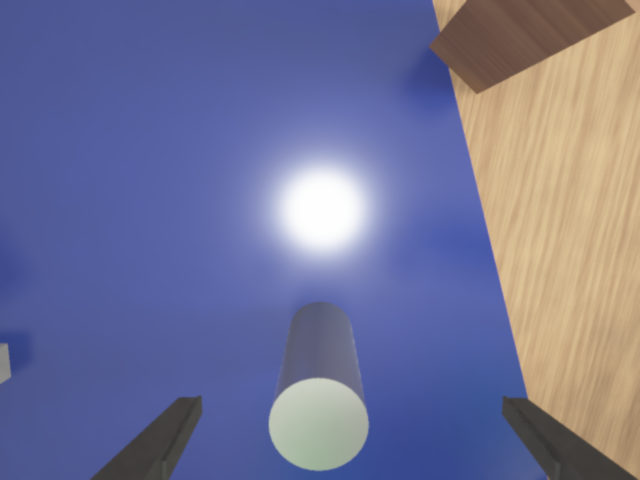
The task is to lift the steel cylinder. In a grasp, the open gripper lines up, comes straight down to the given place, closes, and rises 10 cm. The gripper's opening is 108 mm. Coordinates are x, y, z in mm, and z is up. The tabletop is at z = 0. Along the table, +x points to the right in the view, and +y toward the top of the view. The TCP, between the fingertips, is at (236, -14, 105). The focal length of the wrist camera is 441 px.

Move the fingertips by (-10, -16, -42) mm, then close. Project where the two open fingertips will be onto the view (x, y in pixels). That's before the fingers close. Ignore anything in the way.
(206, 390) and (440, 391)

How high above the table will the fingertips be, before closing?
64 mm

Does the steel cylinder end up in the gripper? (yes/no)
yes

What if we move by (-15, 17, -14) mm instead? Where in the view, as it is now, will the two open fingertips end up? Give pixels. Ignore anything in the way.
(172, 345) and (450, 345)

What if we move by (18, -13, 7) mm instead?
(249, 450) and (559, 451)

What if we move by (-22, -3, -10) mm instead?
(152, 397) and (433, 398)
